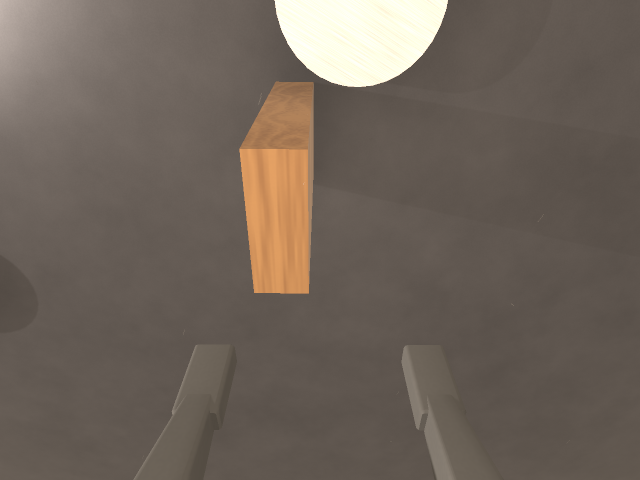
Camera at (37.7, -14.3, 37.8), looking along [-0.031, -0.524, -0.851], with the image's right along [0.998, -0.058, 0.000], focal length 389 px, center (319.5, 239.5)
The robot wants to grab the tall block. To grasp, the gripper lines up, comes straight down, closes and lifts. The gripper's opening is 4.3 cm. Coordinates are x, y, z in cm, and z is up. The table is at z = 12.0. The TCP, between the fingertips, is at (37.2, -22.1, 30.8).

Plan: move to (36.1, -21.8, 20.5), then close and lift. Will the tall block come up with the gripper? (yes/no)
yes

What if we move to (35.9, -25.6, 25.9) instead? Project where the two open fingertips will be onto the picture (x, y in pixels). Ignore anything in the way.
(242, 323) and (345, 323)

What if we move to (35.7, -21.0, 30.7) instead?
(171, 324) and (344, 324)

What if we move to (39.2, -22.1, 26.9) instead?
(313, 264) and (439, 264)

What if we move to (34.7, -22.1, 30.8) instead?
(141, 357) and (306, 357)

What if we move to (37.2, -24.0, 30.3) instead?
(250, 386) and (395, 386)

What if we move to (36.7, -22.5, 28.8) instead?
(234, 315) and (374, 316)

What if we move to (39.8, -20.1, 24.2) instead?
(329, 179) and (443, 180)
